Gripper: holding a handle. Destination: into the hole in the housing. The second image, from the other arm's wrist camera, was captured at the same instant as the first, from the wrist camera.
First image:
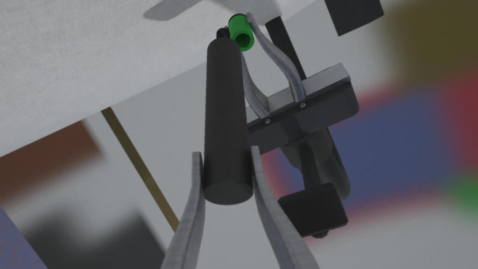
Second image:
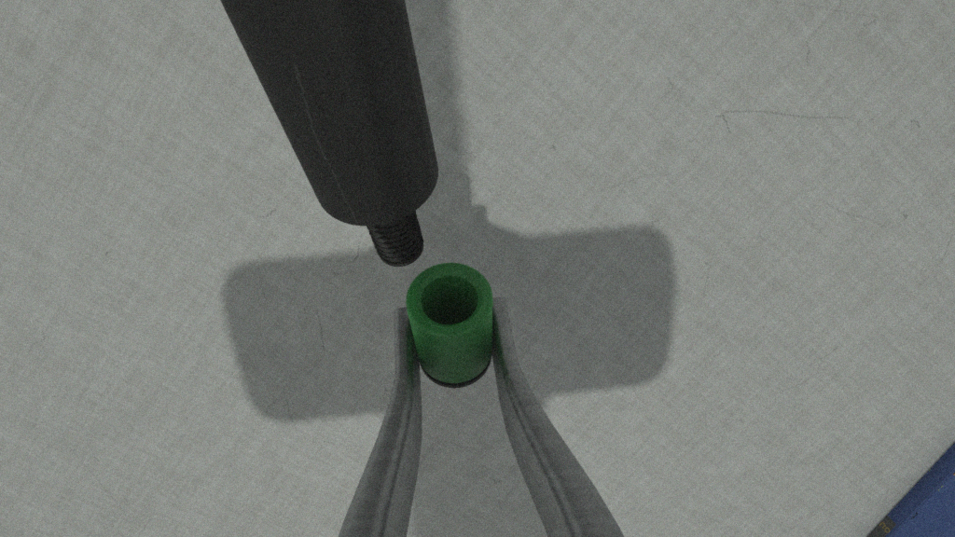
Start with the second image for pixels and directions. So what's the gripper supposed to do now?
Swing the handle's back end 4° right, pivoting on its tip. Move the handle 8 mm right and 13 mm closer to the camera. Then guide it straight in.
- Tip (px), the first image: [223, 33]
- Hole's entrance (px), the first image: [242, 41]
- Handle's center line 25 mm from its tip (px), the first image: [223, 54]
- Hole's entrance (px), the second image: [449, 297]
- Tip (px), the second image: [401, 248]
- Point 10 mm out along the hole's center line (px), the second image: [446, 268]
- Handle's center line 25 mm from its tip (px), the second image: [372, 164]
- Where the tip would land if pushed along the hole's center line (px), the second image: [401, 249]
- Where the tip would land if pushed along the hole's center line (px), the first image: [223, 33]
